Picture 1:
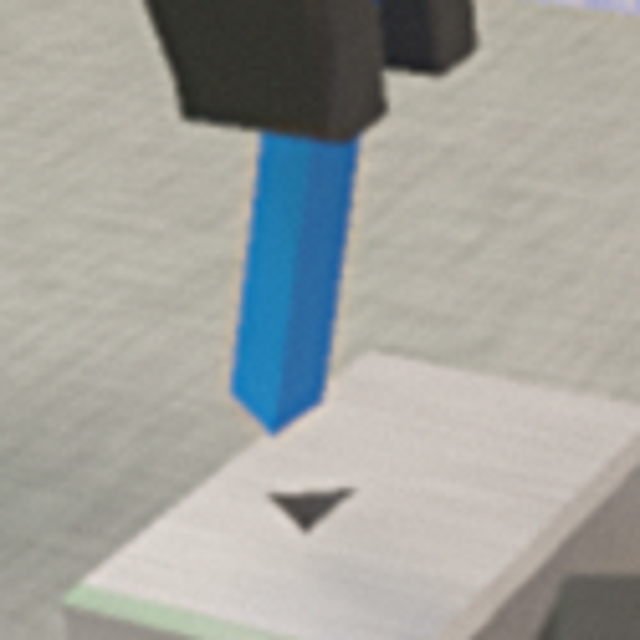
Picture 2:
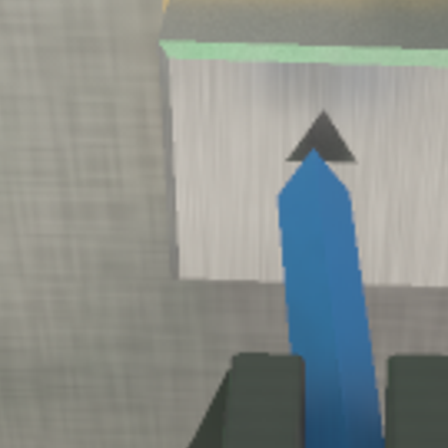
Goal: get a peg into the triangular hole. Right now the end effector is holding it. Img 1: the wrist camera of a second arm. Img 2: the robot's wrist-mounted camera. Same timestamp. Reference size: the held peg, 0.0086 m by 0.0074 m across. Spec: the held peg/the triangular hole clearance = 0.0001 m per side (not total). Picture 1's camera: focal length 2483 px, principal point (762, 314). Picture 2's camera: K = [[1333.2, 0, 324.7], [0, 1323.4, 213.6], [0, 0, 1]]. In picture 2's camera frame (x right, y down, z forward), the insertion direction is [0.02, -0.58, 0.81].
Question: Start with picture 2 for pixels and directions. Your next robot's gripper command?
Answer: Tilt the peg's back end 6.6 deg to the left and 11.5 deg toward the viewer, pivoting on its tip. Shift the peg 1.0 mm to the right and 1.8 mm away from the viewer. Then guide it straight in.
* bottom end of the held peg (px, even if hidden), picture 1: (274, 415)
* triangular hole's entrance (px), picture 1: (310, 505)
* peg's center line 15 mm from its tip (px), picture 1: (294, 268)
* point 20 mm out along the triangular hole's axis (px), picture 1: (283, 311)
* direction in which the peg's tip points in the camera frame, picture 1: [-0.20, 0.88, 0.43]
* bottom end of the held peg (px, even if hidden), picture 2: (312, 175)
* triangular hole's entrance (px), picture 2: (322, 144)
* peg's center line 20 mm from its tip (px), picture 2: (328, 309)
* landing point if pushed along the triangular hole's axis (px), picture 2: (315, 131)
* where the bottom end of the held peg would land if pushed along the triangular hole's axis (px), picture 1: (287, 506)
